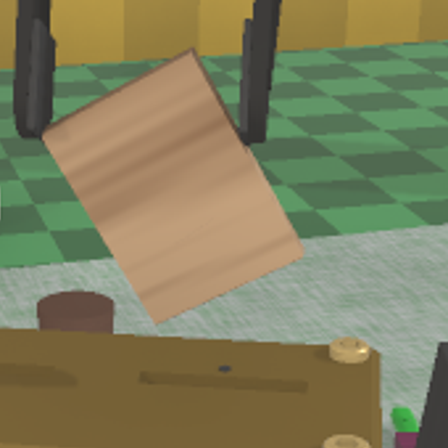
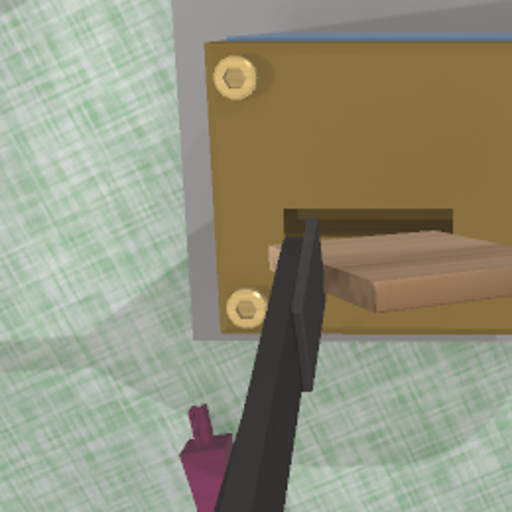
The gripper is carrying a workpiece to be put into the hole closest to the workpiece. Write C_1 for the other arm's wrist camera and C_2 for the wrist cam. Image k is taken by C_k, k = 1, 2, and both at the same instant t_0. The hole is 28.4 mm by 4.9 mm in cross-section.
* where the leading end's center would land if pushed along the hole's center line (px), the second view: (365, 226)
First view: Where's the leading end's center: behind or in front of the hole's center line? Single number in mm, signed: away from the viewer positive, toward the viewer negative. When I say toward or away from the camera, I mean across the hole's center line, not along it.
0.6
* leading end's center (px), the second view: (355, 249)
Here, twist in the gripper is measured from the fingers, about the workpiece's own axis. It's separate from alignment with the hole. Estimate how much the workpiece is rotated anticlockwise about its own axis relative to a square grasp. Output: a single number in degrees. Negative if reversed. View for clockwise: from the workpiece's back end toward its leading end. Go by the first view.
1
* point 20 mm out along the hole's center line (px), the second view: (356, 250)
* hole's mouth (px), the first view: (222, 382)
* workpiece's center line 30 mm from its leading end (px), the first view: (139, 132)
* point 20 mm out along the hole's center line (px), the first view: (225, 270)
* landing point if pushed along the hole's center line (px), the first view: (225, 380)
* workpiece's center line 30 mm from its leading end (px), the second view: (449, 276)
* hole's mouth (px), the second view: (368, 222)
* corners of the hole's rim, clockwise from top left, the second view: (283, 208), (453, 208), (453, 237), (284, 237)
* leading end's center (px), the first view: (228, 287)
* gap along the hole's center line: 16.7 mm
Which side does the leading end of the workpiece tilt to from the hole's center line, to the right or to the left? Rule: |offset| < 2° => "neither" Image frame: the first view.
right
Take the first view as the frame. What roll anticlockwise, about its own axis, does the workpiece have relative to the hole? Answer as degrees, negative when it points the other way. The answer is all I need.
0
